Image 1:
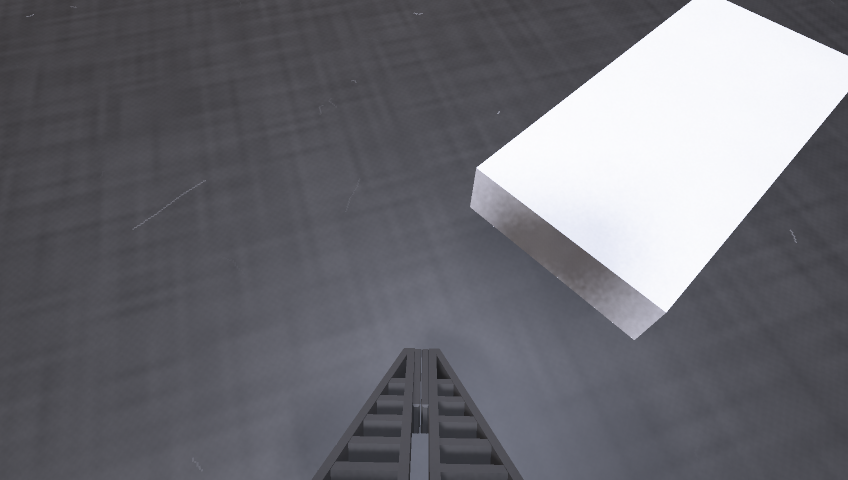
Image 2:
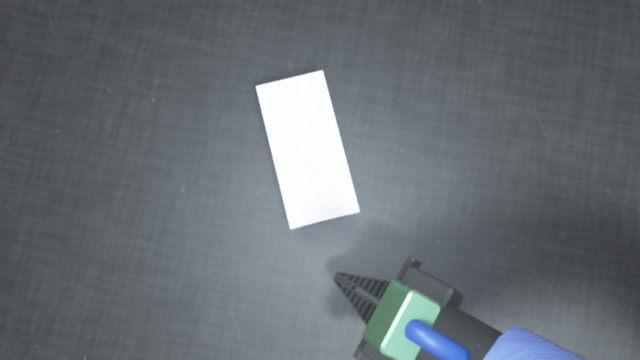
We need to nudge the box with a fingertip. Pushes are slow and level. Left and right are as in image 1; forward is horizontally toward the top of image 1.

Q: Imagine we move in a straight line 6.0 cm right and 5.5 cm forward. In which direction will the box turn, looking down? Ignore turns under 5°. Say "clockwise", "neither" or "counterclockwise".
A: neither
